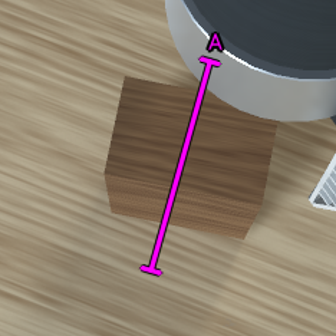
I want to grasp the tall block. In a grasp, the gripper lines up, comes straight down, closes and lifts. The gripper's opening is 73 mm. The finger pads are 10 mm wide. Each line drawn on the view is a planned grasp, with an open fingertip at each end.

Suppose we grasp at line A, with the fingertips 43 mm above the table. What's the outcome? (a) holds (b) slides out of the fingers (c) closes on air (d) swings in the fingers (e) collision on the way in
a
